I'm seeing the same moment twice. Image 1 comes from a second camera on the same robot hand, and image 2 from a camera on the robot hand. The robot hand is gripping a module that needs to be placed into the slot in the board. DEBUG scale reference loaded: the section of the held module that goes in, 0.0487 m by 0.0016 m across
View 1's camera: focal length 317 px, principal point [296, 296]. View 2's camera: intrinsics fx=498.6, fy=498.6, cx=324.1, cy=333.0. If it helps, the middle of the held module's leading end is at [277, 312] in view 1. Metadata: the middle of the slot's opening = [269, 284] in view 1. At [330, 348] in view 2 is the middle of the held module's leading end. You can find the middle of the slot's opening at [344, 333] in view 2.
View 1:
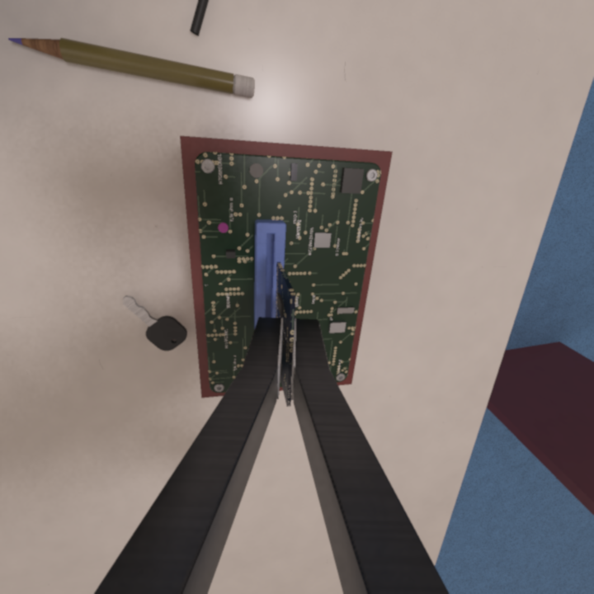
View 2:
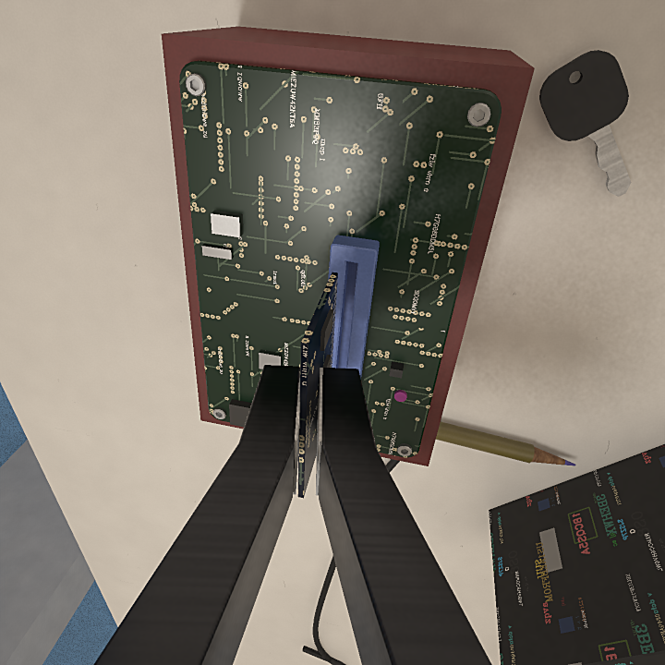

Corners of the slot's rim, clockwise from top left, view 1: [267, 234], [274, 234], [271, 328], [265, 328]
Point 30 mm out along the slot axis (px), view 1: [278, 313]
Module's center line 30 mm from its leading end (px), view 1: [289, 350]
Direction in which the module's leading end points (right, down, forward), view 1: [-0.20, -0.43, 0.88]
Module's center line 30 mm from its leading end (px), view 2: [305, 419]
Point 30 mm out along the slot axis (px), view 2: [325, 393]
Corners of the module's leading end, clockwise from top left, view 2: [332, 273], [338, 274], [329, 410], [324, 409]
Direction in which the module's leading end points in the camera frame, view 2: [0.21, -0.54, 0.82]
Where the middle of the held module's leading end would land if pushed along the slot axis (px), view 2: [341, 316]
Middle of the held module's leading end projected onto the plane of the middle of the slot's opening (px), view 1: [272, 295]
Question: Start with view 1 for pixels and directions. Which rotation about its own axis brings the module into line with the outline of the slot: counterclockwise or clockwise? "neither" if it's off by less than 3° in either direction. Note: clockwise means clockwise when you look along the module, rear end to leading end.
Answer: neither
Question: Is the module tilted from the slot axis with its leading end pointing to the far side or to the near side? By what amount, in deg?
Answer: 0°
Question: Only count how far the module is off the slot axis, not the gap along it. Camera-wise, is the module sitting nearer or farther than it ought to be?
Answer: farther
